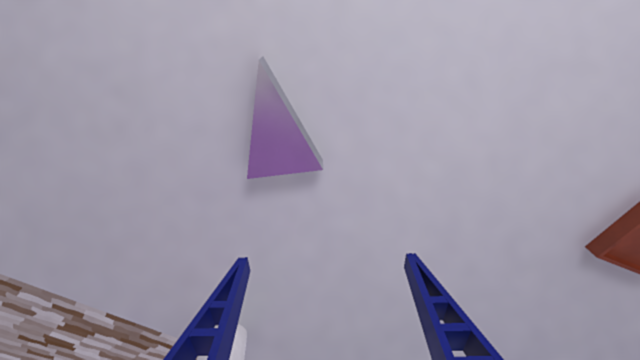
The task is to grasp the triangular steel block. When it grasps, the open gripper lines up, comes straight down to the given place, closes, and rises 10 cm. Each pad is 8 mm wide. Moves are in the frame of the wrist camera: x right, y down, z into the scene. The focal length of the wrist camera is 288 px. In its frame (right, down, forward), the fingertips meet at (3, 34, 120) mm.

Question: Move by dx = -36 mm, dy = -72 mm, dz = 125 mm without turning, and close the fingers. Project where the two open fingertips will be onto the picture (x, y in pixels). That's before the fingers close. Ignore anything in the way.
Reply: (243, 136) and (319, 134)

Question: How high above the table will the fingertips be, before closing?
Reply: 5 mm

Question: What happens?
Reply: It's held firmly, and lifts cleanly.

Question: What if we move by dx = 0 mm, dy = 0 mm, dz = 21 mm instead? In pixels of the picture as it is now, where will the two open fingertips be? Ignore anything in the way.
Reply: (259, 251) and (391, 248)

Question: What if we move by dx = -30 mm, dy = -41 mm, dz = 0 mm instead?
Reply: (178, 165) and (333, 161)
